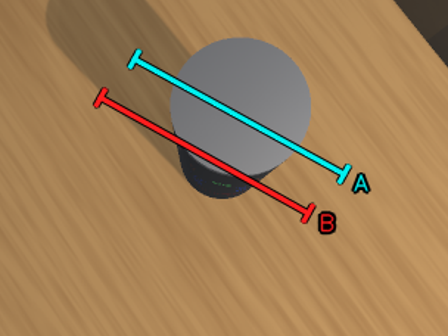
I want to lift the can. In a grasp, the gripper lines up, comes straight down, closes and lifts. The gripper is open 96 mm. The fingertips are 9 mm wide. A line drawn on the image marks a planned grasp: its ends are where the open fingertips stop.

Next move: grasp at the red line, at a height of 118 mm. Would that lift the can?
No.
